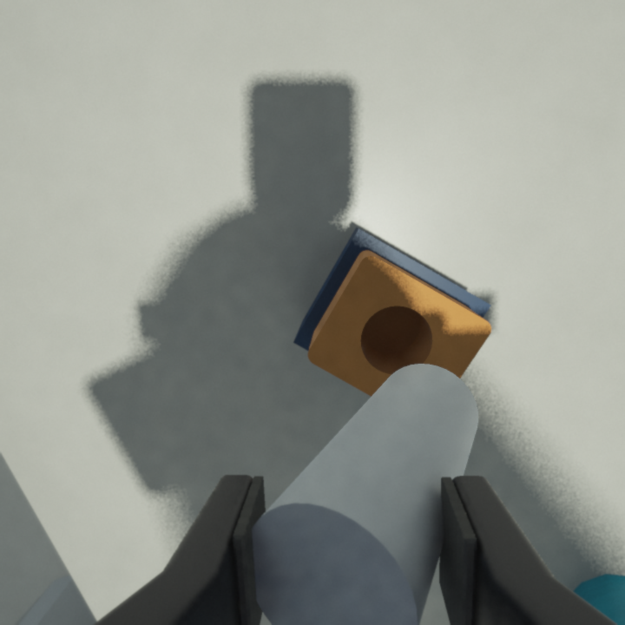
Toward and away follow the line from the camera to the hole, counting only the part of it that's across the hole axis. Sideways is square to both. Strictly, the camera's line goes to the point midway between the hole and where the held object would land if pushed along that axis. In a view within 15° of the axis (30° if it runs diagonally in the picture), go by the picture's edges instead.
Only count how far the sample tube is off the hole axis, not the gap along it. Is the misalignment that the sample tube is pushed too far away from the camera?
Yes
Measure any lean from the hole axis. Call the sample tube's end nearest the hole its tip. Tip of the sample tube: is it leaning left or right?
Right.
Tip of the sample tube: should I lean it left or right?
Left.
